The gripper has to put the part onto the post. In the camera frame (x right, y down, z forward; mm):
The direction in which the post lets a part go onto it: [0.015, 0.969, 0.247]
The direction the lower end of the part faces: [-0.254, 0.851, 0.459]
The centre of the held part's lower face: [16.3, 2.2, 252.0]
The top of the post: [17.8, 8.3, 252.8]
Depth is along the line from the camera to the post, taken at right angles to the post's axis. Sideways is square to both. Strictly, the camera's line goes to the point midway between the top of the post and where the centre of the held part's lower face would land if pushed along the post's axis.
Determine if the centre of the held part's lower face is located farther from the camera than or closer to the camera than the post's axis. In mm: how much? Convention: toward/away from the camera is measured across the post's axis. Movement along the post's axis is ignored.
0.6 mm farther

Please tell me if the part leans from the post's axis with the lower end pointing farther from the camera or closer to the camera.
Farther

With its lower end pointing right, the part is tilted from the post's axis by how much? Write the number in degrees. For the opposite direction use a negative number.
-16

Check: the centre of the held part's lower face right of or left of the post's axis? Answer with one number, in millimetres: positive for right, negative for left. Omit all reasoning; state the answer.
-1.4
